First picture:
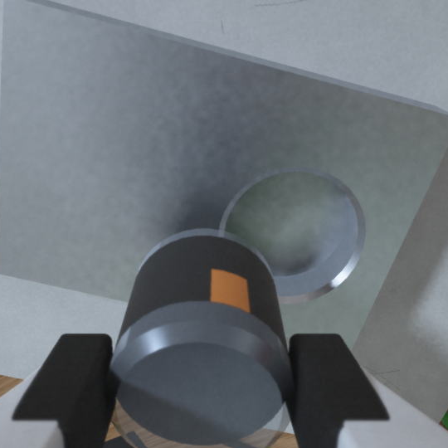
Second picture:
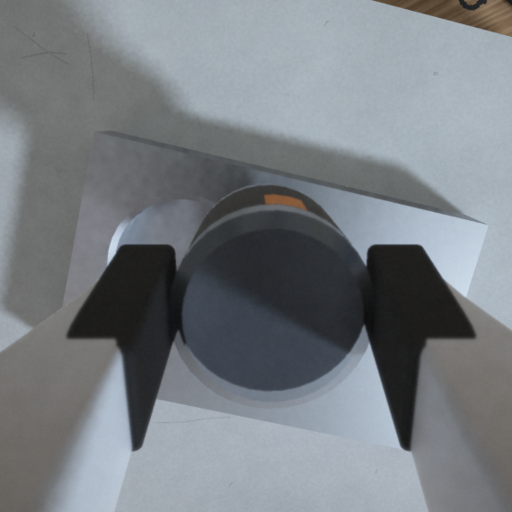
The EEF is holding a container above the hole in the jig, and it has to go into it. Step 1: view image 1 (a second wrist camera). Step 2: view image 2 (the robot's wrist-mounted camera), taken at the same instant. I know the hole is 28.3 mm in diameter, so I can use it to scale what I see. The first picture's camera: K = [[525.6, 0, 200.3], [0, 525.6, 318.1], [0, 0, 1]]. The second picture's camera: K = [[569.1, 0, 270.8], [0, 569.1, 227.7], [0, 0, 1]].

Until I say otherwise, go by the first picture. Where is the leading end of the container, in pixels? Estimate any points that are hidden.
(204, 289)

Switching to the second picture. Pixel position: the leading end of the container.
(266, 253)

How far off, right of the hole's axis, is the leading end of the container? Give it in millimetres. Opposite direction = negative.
+17.9

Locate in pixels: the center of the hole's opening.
(181, 266)

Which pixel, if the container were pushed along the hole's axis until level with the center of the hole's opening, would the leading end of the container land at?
(265, 240)

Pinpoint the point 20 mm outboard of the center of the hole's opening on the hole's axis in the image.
(166, 294)

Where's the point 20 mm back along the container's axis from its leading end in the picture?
(269, 283)

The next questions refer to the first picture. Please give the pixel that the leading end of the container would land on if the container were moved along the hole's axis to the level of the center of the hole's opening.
(206, 263)

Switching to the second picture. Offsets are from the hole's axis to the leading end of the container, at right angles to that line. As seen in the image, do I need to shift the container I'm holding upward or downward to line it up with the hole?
downward

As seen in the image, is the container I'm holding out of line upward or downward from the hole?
upward

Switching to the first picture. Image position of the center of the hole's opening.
(291, 240)

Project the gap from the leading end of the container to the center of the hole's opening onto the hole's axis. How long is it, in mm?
12.1 mm

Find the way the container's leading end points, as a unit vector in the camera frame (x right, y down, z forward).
[0.03, -0.52, 0.85]

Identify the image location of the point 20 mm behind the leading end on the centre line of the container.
(202, 346)

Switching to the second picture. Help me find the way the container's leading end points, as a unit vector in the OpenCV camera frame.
[-0.03, -0.18, 0.98]
